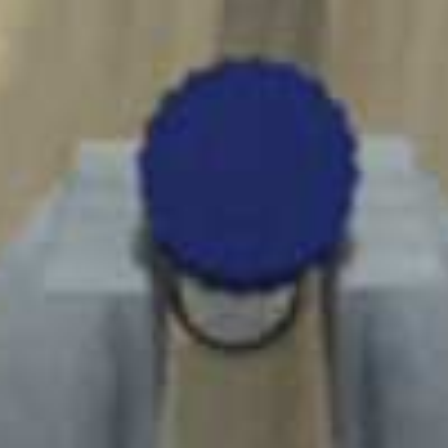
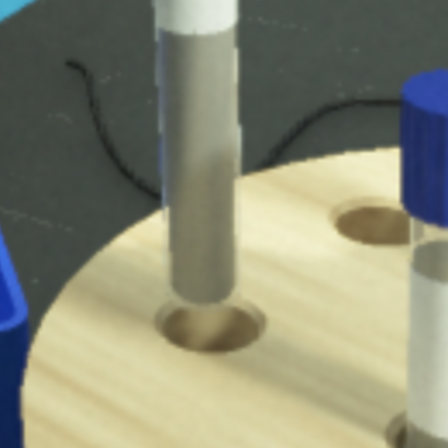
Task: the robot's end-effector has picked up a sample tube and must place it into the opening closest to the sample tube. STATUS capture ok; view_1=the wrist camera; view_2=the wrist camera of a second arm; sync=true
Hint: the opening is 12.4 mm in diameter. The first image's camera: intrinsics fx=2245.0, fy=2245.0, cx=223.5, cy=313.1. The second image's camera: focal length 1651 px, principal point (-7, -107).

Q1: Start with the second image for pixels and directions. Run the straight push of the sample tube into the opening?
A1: Yes. It's lined up and straight, so slide it straight in.

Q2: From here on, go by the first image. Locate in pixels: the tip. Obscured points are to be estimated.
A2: (235, 288)

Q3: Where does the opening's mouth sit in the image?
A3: (235, 282)

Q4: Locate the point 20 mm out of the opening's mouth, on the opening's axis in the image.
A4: (234, 260)

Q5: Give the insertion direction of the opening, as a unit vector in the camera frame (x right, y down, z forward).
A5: [0.01, 0.08, 1.00]

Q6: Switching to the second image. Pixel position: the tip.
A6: (203, 294)

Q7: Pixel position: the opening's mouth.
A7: (210, 321)

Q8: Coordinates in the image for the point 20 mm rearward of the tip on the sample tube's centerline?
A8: (199, 153)

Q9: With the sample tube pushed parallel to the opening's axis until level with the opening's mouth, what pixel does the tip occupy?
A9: (204, 319)

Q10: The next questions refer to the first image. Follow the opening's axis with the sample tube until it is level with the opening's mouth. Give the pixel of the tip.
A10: (235, 292)

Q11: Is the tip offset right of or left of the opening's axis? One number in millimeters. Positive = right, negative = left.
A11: 0.1

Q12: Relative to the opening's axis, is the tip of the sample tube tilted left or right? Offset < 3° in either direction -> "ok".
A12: ok
